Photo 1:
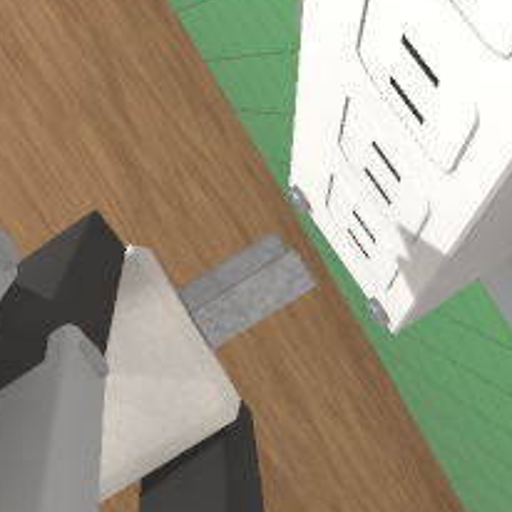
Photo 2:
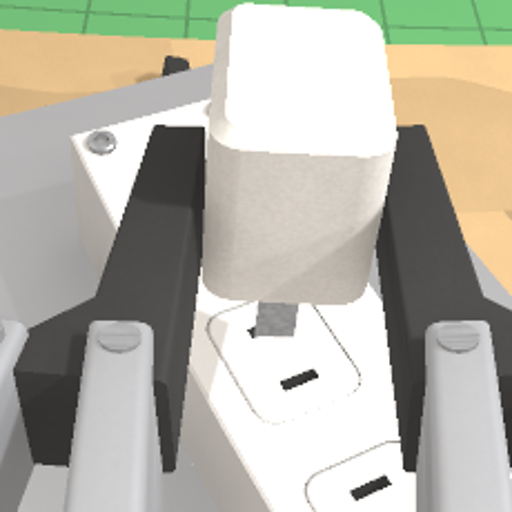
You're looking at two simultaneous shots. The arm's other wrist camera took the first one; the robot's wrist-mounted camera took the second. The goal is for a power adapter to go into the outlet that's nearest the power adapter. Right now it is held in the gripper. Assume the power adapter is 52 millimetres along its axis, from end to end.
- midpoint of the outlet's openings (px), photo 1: (381, 174)
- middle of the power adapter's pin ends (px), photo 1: (295, 256)
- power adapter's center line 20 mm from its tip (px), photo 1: (181, 327)
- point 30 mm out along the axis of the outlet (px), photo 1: (217, 280)
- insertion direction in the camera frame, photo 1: [0.84, -0.54, 0.06]
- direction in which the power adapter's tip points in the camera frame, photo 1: [0.85, -0.53, -0.01]
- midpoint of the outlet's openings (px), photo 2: (282, 353)
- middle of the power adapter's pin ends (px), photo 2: (274, 305)
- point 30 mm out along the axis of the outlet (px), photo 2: (297, 255)
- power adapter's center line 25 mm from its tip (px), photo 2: (286, 202)
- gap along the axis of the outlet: 18.3 mm
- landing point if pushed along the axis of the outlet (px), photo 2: (266, 361)
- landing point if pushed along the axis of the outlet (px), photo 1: (394, 191)
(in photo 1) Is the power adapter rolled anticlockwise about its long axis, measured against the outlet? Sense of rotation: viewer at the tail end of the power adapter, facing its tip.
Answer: no
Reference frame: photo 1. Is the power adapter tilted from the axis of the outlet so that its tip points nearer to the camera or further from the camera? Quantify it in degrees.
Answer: 4° nearer
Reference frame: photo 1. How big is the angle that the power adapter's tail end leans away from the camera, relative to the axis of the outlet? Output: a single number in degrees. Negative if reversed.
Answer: 4
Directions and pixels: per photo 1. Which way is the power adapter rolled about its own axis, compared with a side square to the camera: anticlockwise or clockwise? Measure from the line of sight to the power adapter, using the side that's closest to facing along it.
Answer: clockwise
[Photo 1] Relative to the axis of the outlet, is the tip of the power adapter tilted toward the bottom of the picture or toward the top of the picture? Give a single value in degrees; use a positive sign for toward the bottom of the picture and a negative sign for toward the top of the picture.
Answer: 1
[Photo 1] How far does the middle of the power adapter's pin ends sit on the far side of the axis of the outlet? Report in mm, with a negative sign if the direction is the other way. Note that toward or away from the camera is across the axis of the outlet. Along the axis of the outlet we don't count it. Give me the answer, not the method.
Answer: -0.9
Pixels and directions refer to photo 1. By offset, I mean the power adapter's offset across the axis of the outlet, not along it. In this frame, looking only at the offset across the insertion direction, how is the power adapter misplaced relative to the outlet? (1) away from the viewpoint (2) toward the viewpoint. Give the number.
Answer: 2
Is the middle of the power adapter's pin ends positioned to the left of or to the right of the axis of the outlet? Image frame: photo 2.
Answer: left
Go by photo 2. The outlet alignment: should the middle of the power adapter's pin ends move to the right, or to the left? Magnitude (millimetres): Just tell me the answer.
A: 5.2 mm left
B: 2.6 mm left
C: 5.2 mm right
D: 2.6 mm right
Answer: D
